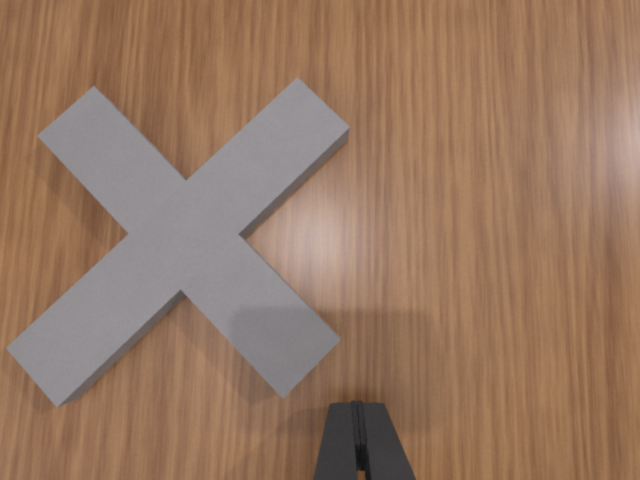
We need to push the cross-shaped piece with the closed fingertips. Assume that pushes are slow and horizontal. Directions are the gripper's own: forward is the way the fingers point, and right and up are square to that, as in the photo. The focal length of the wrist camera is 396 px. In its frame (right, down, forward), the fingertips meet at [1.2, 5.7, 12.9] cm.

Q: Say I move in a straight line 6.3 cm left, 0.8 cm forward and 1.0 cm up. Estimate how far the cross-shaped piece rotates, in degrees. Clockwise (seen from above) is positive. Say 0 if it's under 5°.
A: 32

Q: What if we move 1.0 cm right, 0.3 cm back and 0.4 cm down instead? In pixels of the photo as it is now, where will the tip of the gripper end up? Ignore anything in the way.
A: [387, 429]
